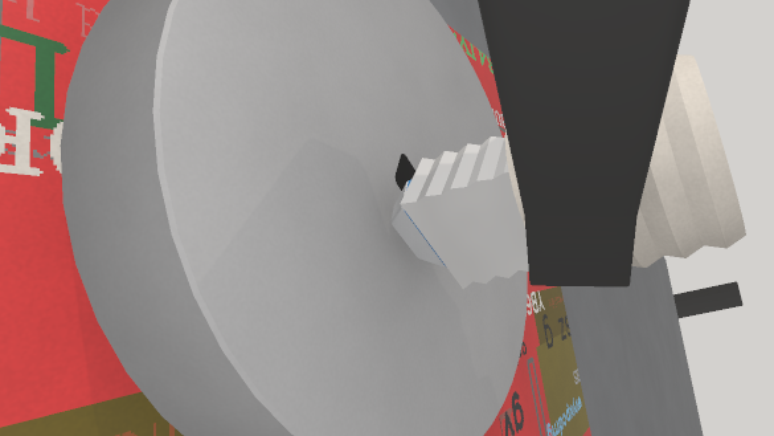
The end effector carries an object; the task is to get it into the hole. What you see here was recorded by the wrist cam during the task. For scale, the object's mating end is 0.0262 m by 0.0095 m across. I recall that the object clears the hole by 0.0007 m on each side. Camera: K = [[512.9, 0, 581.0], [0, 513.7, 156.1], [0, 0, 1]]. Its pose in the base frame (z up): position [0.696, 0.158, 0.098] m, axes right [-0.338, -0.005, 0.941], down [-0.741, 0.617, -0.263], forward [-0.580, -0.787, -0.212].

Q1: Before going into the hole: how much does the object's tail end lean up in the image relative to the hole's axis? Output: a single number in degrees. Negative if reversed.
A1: 1
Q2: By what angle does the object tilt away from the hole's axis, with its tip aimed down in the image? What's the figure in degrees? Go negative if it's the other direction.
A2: 1
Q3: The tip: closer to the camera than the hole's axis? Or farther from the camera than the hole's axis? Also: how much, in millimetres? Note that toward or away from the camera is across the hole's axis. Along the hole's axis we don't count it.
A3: Closer, 12 mm
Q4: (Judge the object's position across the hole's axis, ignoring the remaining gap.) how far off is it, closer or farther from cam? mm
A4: closer, 12 mm
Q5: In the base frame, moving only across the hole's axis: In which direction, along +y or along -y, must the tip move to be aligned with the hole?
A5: -y
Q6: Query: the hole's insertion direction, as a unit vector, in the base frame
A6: [0.00, 0.00, -1.00]
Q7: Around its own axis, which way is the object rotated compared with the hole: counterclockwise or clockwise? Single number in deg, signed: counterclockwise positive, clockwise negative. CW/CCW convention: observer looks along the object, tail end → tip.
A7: 2
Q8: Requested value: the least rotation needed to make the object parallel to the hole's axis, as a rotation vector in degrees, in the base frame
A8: [0, -1, 0]
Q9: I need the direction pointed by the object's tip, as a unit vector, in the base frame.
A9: [-0.02, 0.00, -1.00]
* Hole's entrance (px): (421, 199)
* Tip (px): (408, 233)
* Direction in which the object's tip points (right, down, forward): [-0.94, 0.28, 0.22]
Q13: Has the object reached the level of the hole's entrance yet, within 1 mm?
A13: Yes
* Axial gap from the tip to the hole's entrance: 1 mm
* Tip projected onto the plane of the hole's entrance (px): (406, 234)
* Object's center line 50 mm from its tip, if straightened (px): (586, 186)
